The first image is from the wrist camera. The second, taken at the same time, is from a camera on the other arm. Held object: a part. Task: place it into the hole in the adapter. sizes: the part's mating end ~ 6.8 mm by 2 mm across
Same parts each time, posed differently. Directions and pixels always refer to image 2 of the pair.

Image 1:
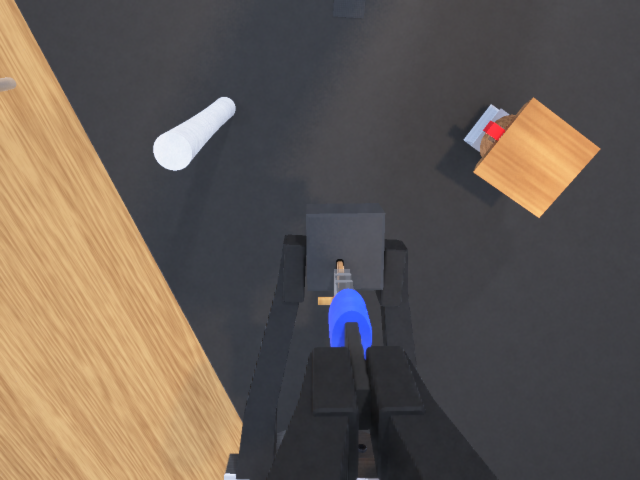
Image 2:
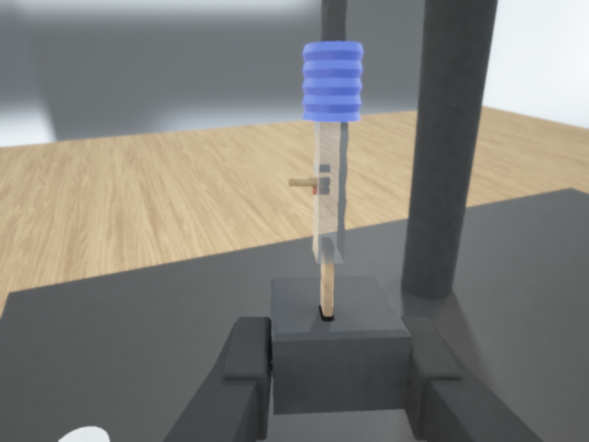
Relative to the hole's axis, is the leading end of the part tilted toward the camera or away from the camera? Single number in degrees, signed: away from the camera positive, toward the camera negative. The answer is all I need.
0

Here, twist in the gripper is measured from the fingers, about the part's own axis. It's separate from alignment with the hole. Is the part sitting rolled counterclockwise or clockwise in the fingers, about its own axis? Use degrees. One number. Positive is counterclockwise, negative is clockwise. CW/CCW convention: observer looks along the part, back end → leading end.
0

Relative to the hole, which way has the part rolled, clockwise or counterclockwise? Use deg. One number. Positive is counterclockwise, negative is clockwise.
0

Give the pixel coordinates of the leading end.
(326, 309)

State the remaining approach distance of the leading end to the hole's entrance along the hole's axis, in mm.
1 mm

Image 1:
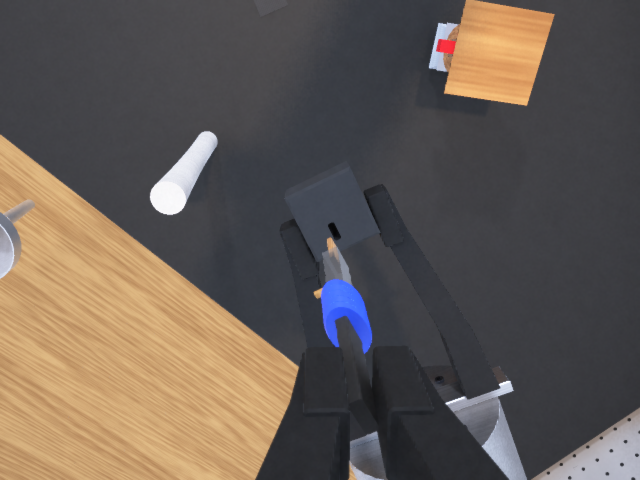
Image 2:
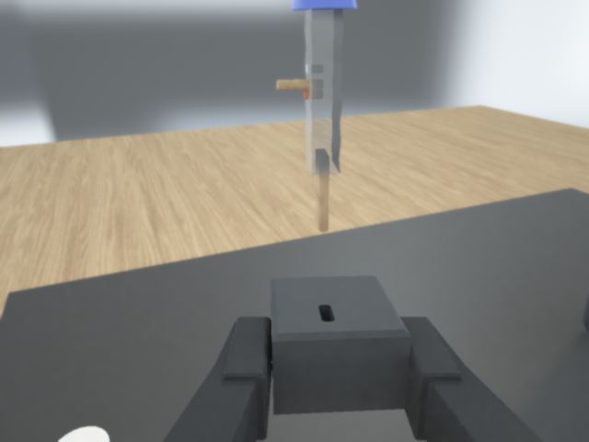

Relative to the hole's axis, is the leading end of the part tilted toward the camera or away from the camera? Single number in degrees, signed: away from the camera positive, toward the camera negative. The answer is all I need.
7

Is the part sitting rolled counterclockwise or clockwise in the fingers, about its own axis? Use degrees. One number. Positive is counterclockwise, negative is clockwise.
27

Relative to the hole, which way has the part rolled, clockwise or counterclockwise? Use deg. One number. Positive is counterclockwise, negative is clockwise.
2

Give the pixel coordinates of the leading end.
(321, 225)

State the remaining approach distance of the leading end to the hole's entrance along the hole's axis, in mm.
20 mm
